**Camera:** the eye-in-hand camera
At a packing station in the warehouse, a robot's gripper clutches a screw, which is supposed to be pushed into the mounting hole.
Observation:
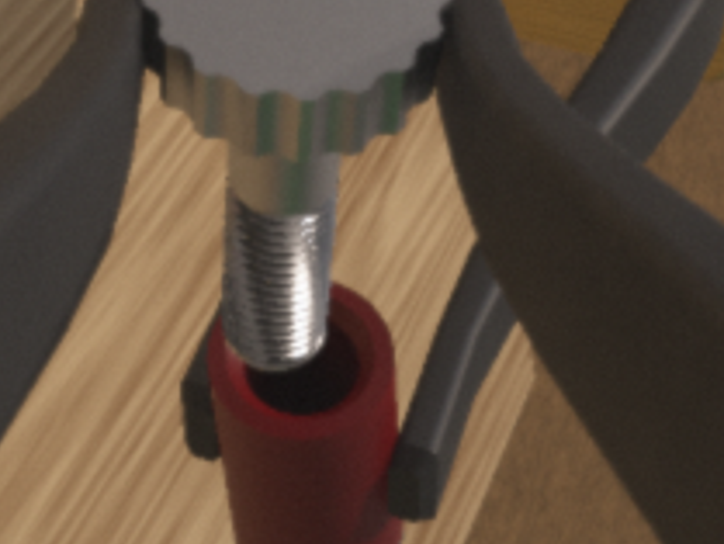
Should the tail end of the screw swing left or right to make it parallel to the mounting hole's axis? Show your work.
Tip at [273, 326]
30 mm back along its center line: [285, 135]
If it were straight, that would be at [249, 121]
The difference has a component of 34.1 px right
At about 11.83 px/mm, that's 34.1 / 11.83 = 2.9 mm
Its tail end leans asin(2.9 / 30) = 6° that way, so its tip points left
Final answer: left
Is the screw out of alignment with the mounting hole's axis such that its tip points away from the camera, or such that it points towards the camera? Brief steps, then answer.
If it were straight, the screw would be seen about 34° from end-on
It's seen about 31° from end-on
Its tail end leans 34 - 31 = 3° towards the camera, so its tip points away from the camera
Final answer: away
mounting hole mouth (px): [300, 355]
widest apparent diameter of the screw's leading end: 102 px
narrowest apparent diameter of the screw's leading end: 89 px
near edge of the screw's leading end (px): [277, 372]
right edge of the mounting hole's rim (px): [358, 349]
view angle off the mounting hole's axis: 34°
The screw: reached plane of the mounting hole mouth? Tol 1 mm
no
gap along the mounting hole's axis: 7.8 mm
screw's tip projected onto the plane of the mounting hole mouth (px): [278, 373]
